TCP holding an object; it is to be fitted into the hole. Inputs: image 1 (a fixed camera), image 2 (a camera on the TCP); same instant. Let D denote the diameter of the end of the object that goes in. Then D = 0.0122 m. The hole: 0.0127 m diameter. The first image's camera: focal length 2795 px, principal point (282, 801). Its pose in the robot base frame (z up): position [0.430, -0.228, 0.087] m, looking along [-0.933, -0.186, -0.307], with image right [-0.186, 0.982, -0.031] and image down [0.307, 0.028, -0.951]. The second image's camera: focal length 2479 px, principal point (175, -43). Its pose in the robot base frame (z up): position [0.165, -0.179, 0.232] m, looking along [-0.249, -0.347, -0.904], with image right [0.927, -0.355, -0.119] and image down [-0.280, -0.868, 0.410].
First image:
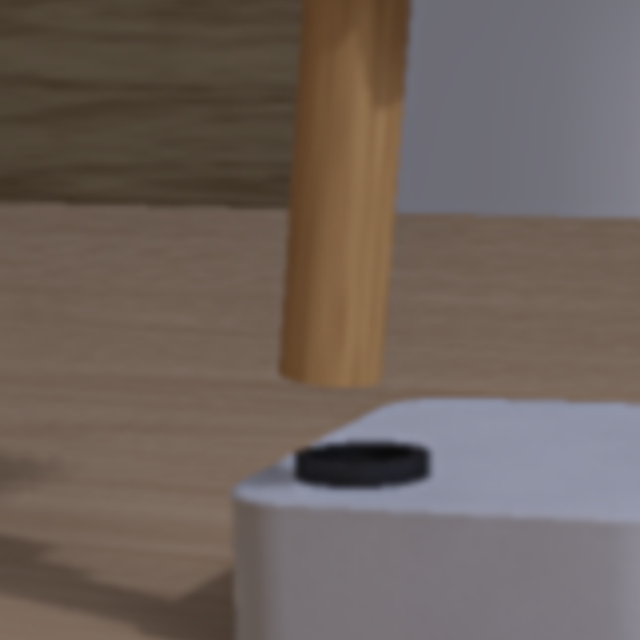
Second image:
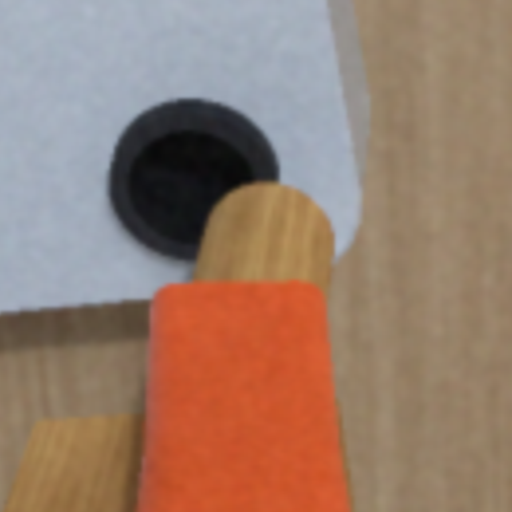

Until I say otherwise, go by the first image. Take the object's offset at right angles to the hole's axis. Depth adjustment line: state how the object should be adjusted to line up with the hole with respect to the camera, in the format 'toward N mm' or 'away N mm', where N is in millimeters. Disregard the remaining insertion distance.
away 8 mm

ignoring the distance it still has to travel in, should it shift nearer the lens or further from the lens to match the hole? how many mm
further from the lens, 8 mm

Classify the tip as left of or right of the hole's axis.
left

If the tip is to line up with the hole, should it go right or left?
right

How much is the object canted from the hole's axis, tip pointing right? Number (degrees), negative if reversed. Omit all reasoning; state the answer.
-6

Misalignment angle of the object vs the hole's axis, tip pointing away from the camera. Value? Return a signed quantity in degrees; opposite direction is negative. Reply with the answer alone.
3

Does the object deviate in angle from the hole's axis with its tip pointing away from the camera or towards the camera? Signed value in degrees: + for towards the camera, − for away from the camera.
-3

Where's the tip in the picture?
(330, 375)

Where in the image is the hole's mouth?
(362, 453)

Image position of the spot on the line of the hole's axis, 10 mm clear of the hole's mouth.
(360, 371)

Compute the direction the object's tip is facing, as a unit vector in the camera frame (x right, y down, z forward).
[-0.06, 0.93, 0.36]

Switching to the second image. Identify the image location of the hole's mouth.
(192, 188)

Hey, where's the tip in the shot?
(269, 243)

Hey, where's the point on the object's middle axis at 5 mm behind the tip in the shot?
(265, 266)

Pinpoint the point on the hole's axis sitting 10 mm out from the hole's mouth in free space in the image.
(180, 241)

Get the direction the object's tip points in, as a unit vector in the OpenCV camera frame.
[0.12, -0.31, 0.94]

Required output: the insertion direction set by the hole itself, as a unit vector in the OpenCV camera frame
[0.12, -0.41, 0.90]

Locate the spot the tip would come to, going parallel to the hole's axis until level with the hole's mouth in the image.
(279, 185)

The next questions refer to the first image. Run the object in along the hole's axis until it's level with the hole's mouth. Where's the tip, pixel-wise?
(332, 466)

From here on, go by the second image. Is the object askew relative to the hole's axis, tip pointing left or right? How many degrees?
right, 1°
